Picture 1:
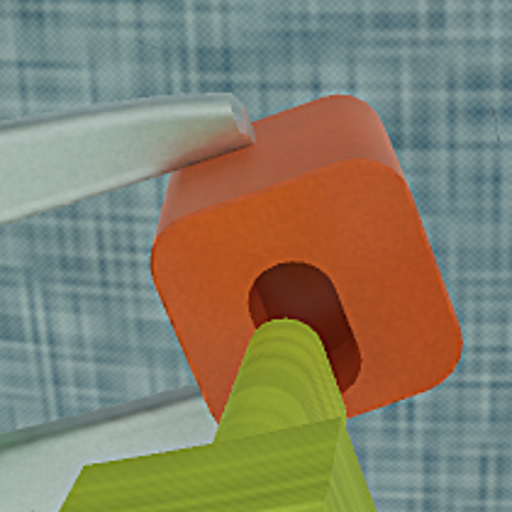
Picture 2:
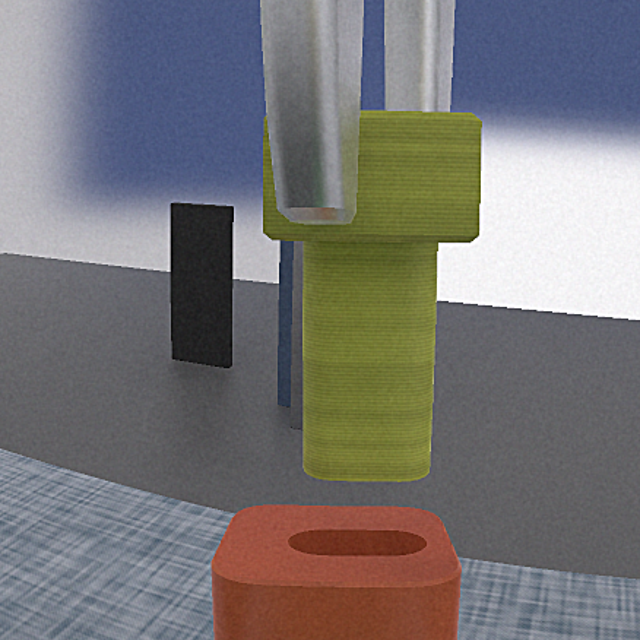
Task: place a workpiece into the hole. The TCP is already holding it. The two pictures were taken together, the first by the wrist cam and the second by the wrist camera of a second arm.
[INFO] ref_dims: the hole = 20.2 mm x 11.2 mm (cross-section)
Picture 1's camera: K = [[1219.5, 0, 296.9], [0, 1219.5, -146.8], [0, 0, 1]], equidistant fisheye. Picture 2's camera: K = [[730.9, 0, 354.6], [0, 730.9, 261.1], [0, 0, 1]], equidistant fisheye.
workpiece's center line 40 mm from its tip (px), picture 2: [371, 178]
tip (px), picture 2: [366, 468]
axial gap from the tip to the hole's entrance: 12 mm
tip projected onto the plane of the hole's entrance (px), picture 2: [364, 546]
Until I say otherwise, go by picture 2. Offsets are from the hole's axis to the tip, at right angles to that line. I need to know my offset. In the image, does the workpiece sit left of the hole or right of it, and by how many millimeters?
Right of it, 1 mm
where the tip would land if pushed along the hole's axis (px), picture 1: [295, 344]
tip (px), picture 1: [298, 384]
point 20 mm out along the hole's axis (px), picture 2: [360, 408]
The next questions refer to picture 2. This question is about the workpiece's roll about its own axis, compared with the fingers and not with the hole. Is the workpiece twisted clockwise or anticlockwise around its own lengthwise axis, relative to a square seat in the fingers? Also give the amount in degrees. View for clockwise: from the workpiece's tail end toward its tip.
anticlockwise, 20 degrees
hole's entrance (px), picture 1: [305, 333]
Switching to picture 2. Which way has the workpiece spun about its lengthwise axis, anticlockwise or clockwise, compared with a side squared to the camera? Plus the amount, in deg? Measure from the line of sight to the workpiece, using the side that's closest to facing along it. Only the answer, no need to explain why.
0 degrees
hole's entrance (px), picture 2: [357, 542]
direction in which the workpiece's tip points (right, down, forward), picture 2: [-0.01, 0.99, 0.12]
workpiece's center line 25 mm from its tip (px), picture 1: [267, 499]
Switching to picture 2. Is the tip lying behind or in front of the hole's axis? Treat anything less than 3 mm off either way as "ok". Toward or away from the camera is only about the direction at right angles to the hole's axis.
ok
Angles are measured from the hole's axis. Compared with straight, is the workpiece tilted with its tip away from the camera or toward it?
It's tilted with its tip away from the camera.
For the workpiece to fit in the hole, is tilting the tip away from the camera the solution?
No
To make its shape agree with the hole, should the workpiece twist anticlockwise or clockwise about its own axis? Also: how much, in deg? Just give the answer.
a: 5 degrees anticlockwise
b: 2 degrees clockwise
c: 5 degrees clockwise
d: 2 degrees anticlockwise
d
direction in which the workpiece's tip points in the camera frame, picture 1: [0.12, -0.07, 0.99]
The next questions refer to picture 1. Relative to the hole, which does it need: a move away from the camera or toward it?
toward
